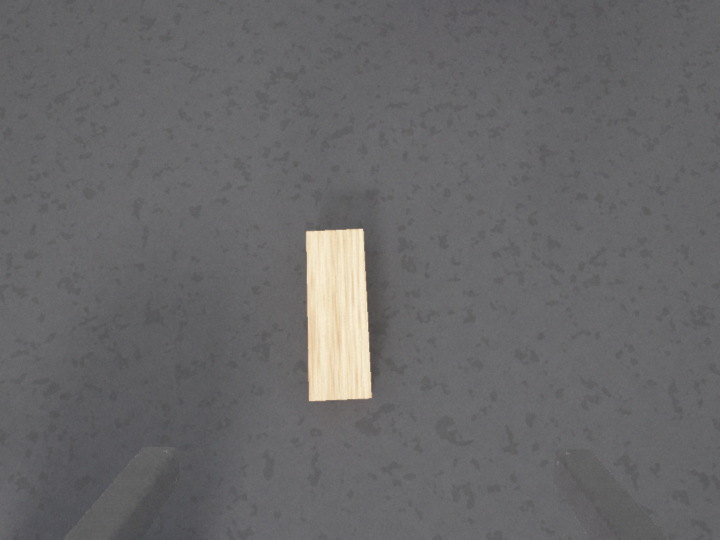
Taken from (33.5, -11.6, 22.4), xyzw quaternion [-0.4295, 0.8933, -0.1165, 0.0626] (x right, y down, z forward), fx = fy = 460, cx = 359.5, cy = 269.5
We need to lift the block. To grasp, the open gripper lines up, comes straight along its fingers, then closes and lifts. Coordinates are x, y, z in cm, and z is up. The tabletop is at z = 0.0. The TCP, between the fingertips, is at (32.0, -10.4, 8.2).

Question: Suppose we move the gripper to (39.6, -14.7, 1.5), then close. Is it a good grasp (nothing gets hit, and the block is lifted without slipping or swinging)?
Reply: Yes.

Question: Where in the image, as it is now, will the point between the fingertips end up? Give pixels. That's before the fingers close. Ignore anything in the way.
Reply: (334, 249)

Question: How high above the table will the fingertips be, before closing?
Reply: 1.5 cm
